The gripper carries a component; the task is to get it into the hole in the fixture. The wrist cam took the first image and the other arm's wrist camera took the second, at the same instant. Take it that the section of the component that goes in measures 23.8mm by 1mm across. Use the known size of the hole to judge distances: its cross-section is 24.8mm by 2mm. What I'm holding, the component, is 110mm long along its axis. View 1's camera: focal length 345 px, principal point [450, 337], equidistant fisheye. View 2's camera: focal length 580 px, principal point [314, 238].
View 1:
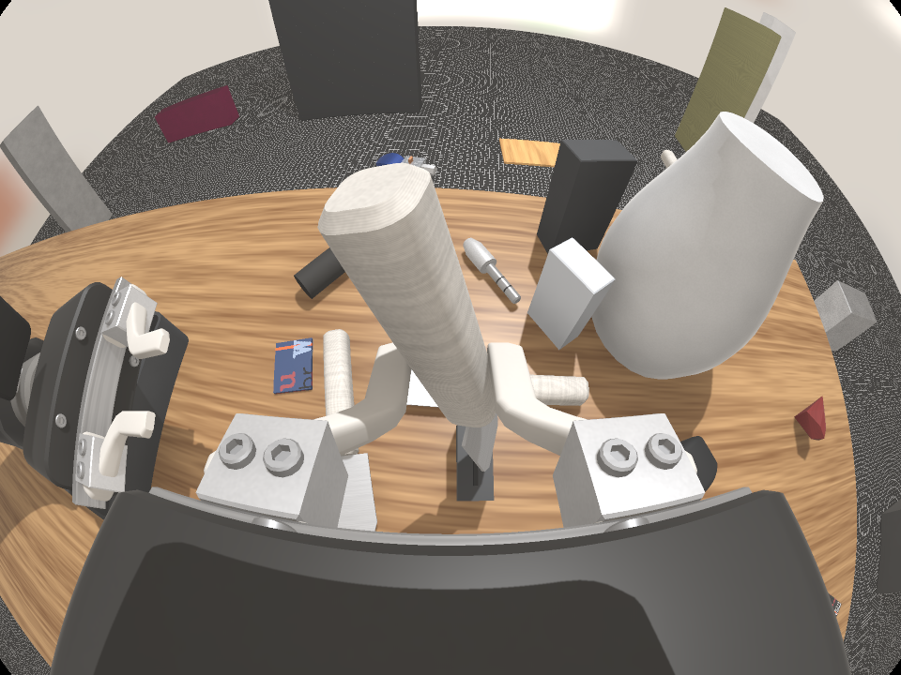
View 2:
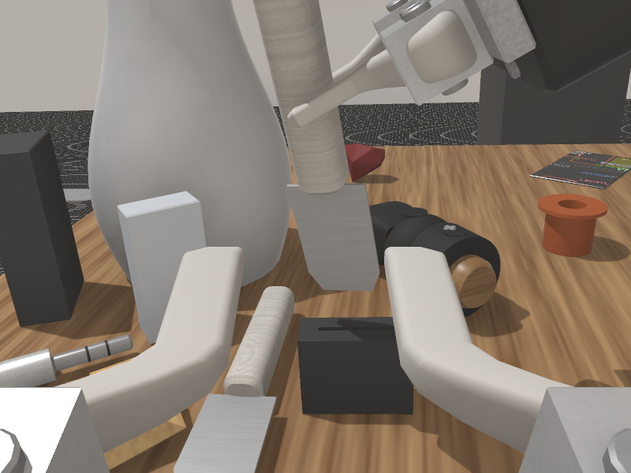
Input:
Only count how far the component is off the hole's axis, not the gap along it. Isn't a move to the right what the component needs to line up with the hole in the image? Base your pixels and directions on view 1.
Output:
No
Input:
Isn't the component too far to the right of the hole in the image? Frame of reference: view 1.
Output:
Yes
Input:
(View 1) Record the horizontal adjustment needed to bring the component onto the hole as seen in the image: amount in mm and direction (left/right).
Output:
6.1 mm left
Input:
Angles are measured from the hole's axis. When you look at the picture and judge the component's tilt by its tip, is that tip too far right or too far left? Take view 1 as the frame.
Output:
The tip is too far right.
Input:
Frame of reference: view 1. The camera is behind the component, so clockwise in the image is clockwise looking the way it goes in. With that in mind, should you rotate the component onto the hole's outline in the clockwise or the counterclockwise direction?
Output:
Rotate it in the counterclockwise direction.
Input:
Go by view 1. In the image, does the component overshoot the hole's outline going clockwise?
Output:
Yes.
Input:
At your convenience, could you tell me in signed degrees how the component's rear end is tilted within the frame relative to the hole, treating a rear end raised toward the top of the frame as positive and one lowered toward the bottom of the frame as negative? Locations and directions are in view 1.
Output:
+7°
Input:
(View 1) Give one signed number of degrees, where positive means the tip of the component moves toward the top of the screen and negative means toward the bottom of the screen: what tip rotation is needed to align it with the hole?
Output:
7
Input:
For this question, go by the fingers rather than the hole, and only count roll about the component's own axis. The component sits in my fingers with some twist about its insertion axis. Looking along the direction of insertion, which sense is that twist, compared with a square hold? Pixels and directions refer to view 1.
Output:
Clockwise
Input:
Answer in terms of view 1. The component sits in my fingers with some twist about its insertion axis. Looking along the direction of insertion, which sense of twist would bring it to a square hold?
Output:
Counterclockwise
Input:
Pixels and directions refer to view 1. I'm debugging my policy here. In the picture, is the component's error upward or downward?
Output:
Upward
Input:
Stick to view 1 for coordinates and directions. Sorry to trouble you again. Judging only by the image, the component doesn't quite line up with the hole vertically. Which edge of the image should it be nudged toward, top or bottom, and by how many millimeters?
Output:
Bottom, 2.4 mm
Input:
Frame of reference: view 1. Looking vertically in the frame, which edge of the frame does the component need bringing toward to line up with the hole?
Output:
The bottom edge
